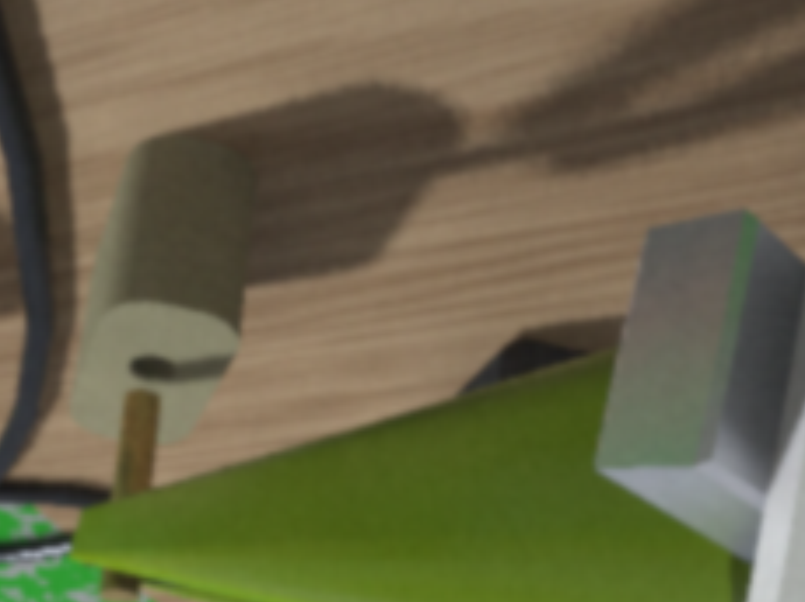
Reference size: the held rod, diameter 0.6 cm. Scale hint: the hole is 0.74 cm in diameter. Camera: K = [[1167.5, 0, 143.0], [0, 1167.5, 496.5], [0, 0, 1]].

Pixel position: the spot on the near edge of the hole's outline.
[156, 357]
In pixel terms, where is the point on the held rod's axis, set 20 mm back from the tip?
[129, 514]
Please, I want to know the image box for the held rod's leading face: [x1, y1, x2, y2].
[124, 389, 161, 408]
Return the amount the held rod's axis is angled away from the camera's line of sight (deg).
61
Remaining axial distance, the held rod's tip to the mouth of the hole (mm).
4 mm
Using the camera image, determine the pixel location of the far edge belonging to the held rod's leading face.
[141, 407]
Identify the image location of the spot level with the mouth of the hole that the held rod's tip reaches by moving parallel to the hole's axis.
[145, 377]
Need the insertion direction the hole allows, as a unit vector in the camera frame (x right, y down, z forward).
[0.12, -0.90, 0.41]
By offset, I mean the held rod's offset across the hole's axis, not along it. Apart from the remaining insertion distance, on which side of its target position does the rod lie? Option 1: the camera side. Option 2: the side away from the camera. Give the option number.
2
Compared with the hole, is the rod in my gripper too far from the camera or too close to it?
It's too far from the camera.
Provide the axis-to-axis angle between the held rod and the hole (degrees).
1
